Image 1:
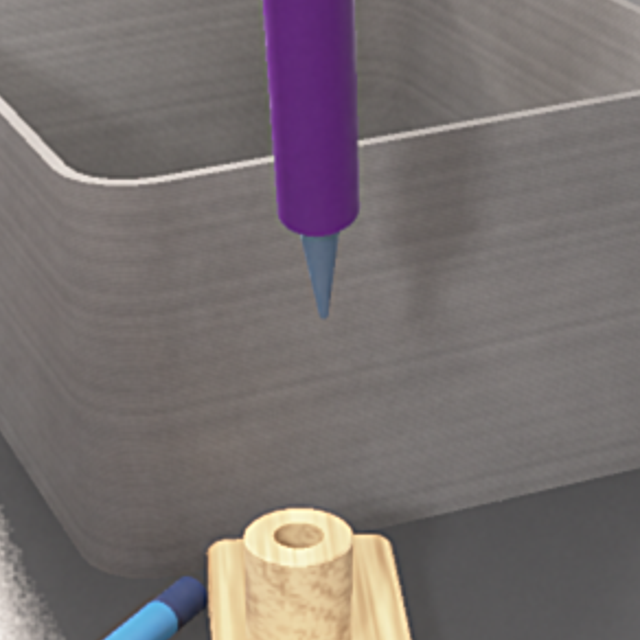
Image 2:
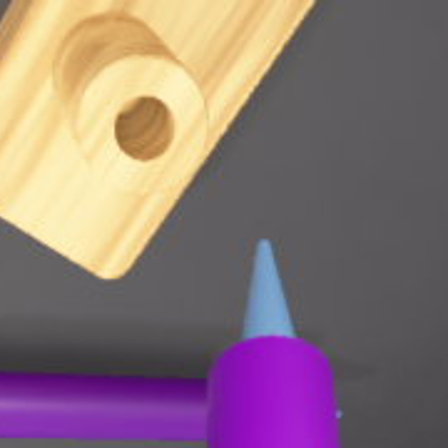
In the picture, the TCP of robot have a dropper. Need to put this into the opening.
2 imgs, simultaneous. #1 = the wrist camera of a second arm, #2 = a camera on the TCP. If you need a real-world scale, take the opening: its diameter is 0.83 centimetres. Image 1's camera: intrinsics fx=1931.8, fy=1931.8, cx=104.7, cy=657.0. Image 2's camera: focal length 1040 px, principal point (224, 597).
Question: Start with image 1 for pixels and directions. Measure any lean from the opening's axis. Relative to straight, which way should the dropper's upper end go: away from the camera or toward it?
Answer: Its upper end should go away from the camera.
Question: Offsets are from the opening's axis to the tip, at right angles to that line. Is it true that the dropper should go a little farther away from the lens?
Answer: No
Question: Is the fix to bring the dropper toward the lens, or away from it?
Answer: Toward the lens, 2.8 mm.
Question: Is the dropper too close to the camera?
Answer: No.
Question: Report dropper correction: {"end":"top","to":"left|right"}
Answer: {"end":"top","to":"right"}
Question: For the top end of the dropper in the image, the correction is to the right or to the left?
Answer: right
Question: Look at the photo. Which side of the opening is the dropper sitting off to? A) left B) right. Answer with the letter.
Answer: B
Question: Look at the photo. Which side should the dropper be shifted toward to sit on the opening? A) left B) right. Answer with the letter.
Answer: A
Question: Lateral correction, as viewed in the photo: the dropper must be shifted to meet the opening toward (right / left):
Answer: Left
